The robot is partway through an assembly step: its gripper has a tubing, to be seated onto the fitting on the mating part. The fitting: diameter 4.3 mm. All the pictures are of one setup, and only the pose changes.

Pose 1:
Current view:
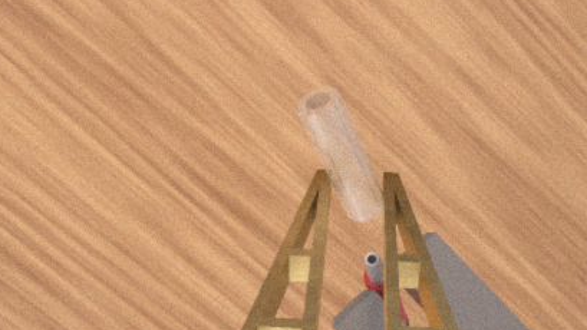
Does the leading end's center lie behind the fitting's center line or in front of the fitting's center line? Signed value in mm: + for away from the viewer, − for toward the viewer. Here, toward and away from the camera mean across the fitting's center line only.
1
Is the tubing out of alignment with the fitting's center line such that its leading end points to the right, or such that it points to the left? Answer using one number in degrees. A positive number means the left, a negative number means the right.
-4
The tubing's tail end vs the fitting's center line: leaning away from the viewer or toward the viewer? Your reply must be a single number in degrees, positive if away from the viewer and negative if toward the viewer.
29
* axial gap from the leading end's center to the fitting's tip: 28 mm

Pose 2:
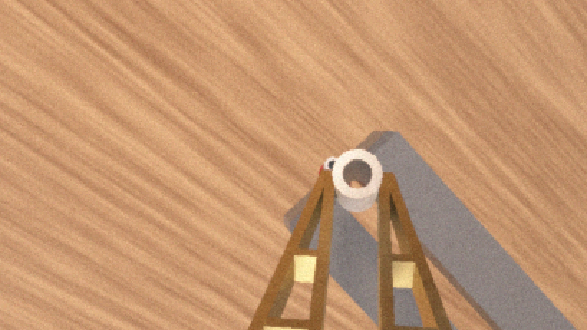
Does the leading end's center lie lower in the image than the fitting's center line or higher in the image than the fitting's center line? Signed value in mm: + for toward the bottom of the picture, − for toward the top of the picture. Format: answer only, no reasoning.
7
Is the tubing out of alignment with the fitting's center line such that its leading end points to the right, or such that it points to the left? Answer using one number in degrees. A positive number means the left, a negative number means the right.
0
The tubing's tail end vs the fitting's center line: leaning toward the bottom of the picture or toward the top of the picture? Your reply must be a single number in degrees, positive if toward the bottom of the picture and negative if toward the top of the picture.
0
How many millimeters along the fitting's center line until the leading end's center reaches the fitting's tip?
Hard to tell when looking along the axis: probably 5 to 20 mm. A look from the side would help.

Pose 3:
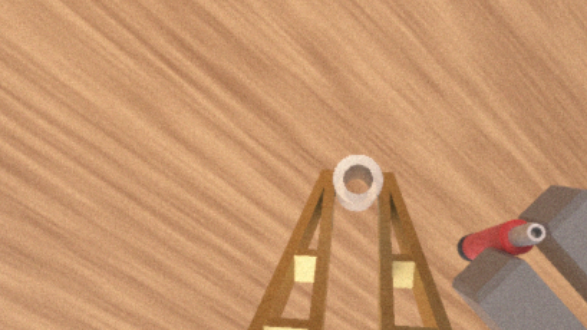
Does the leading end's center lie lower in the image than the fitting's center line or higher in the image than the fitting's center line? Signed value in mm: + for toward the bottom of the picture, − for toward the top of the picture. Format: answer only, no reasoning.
-8
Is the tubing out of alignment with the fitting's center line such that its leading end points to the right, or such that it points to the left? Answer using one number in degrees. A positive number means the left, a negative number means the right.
0
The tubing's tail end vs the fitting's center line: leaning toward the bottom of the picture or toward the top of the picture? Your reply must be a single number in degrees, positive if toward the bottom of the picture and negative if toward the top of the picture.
3
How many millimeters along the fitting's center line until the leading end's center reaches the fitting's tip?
Hard to tell when looking along the axis: probably 0 to 10 mm. A look from the side would help.

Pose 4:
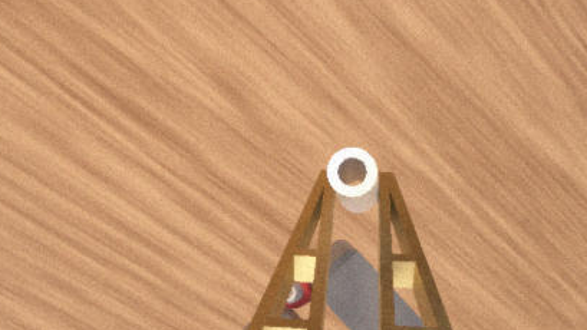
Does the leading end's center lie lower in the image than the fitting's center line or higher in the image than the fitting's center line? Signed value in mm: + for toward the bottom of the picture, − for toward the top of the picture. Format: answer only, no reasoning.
-19
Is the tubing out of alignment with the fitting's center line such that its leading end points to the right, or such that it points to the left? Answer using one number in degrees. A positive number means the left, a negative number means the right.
-3
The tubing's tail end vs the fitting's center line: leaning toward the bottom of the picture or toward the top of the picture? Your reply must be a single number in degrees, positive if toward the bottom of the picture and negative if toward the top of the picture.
0
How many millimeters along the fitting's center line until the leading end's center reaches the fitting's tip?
Hard to tell when looking along the axis: probably 3 to 18 mm. A look from the side would help.

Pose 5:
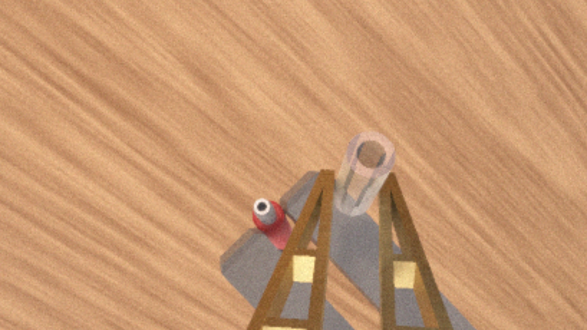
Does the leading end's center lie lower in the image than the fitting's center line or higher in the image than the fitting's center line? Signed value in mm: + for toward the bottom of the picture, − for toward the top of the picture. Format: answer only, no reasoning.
0
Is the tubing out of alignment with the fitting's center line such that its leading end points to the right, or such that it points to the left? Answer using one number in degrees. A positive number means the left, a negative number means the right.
5
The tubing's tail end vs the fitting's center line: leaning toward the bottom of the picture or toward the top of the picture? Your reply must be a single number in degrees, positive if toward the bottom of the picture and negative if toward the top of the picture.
-6
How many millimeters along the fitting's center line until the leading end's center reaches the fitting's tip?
Hard to tell when looking along the axis: probably 7 to 23 mm. A look from the side would help.
